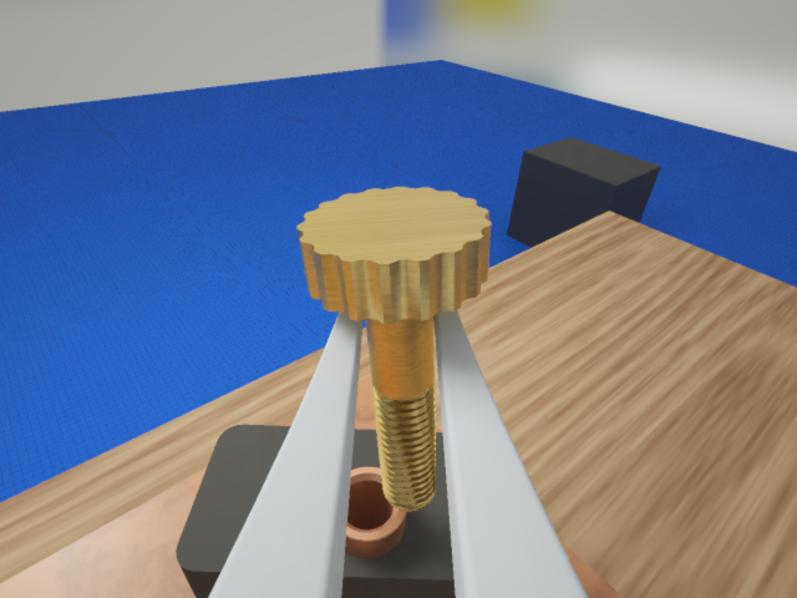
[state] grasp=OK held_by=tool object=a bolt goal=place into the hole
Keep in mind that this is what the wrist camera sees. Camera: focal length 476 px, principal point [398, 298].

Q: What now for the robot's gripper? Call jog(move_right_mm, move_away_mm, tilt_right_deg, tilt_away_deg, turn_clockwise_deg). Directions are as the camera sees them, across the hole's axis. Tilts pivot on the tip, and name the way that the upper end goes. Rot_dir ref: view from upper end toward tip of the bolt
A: jog(-15.3, -0.6, 6, -4, 0)
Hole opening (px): [367, 501]
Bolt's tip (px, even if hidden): [409, 488]
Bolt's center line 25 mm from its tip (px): [406, 441]
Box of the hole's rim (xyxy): [340, 477, 394, 527]
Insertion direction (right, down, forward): [-0.04, 0.80, 0.60]
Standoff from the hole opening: 9 mm
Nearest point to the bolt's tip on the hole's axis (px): [367, 487]
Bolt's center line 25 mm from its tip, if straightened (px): [413, 446]
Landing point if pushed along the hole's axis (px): [408, 502]
